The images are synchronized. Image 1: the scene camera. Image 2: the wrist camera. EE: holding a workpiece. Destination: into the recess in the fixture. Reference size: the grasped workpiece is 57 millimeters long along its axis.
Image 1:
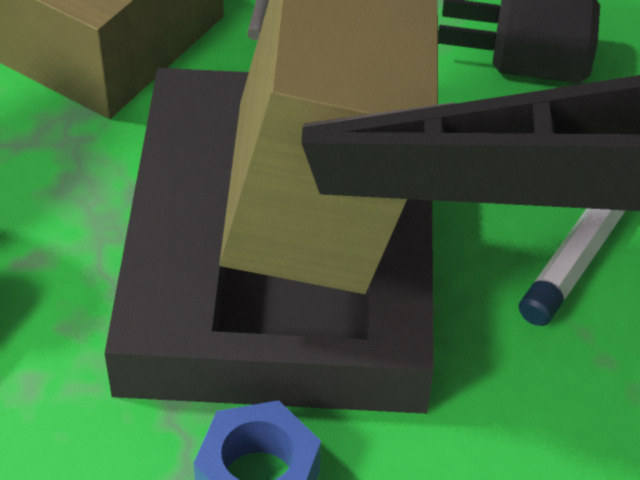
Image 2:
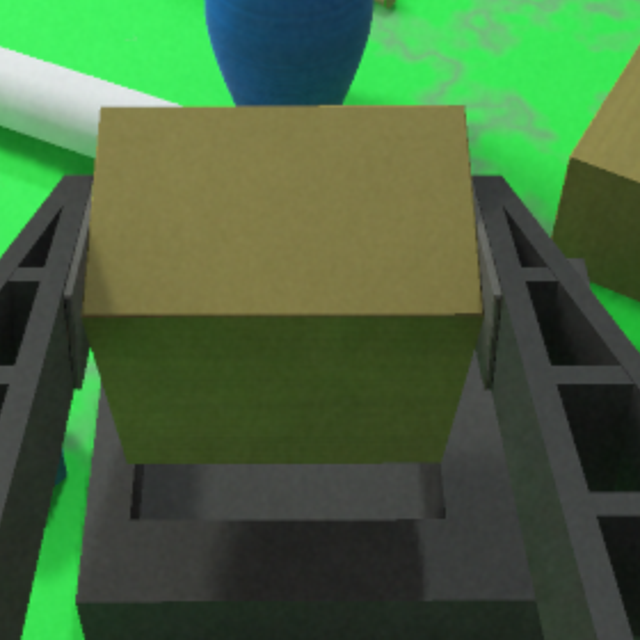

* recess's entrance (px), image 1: (296, 245)
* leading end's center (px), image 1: (299, 194)
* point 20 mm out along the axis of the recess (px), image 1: (297, 192)
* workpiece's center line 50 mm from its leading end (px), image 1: (352, 44)
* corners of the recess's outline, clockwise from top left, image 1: (232, 161), (373, 168), (368, 339), (211, 331)
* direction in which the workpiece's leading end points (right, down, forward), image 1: [-0.23, 0.63, 0.74]
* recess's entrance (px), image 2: (287, 431)
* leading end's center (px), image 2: (284, 371)
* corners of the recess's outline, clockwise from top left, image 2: (144, 352), (428, 351), (446, 519), (129, 520)
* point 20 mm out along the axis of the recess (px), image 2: (287, 367)
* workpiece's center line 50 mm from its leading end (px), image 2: (282, 229)
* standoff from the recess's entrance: 19.8 mm
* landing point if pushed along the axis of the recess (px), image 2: (284, 433)
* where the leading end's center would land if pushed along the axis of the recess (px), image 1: (299, 247)

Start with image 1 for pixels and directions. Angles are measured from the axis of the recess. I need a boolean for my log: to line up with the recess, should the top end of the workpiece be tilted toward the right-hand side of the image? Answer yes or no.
no

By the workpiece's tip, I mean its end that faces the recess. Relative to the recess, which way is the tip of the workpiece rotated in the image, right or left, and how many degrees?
Left, 13 degrees

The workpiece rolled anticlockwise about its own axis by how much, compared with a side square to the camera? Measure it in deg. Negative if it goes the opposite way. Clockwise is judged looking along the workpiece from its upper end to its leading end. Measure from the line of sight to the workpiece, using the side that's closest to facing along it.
11

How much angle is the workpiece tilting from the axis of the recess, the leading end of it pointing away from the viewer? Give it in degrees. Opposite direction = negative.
1

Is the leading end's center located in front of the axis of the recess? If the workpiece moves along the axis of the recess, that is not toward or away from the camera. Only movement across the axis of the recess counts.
yes

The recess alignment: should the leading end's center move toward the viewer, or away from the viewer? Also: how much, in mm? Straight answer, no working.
away, 0.7 mm

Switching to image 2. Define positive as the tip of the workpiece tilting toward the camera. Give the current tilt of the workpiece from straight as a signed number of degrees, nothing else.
-13

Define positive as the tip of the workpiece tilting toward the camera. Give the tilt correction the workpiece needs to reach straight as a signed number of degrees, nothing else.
13
